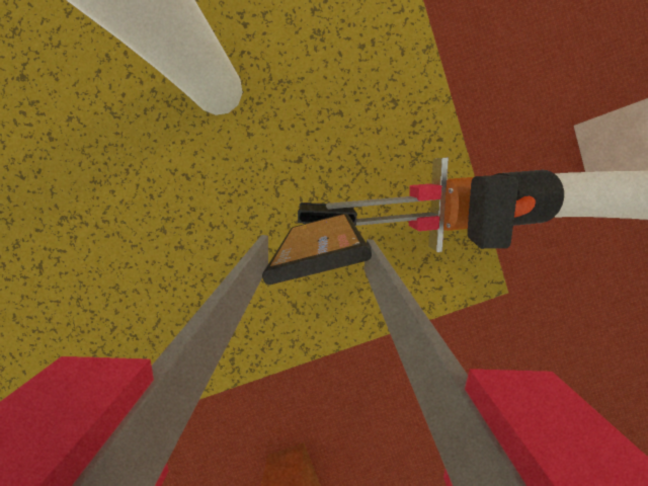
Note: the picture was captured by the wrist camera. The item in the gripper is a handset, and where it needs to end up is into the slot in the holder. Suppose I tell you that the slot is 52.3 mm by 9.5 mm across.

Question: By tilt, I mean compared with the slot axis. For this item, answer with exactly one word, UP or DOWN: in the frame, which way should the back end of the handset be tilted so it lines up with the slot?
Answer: DOWN
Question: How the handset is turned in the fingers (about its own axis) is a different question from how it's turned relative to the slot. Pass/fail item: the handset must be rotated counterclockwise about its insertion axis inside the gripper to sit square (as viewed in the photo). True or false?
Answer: False
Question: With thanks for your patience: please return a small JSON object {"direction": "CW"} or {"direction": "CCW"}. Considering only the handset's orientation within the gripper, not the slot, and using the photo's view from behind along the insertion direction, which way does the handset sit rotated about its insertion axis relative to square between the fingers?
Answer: {"direction": "CCW"}
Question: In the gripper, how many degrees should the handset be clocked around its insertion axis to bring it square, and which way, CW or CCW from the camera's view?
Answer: 17° CW
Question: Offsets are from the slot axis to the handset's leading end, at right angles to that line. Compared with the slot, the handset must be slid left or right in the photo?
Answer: Right
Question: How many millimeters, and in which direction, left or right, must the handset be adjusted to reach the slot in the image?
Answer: 7.1 mm, right
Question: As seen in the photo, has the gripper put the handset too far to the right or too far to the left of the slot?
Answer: It has put it too far to the left.
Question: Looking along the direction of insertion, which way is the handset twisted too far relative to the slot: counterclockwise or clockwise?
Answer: counterclockwise
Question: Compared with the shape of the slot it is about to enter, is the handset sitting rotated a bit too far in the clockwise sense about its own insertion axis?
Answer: No
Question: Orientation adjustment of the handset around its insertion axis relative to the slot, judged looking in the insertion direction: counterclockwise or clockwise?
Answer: clockwise
